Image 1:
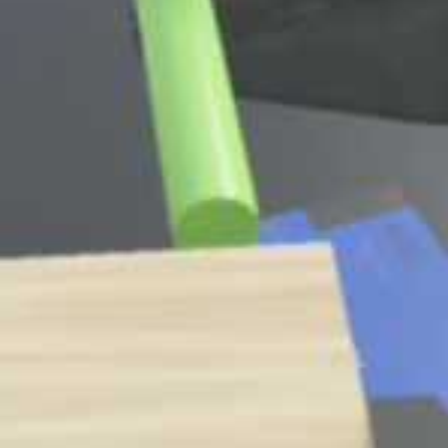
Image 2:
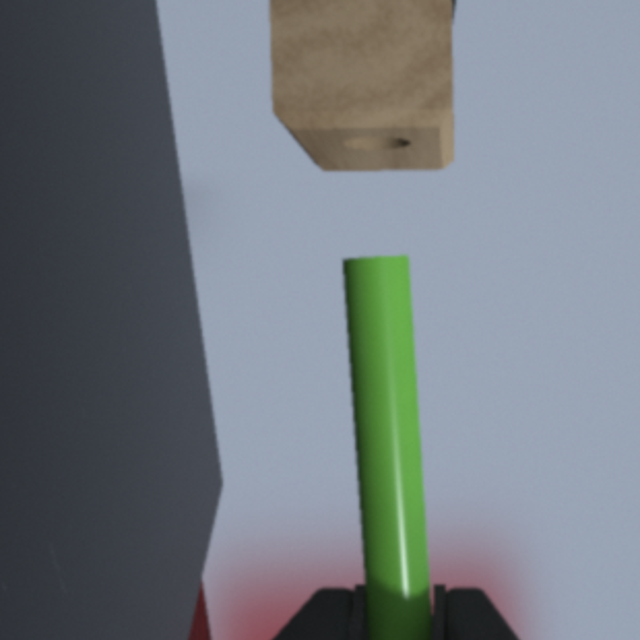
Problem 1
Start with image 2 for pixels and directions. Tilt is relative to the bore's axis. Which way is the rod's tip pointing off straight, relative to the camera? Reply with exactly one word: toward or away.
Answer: toward

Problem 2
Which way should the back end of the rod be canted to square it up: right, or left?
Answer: It should be canted left.

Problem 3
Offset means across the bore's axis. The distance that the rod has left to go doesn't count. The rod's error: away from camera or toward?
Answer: Toward the camera.

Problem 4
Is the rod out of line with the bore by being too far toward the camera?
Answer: Yes
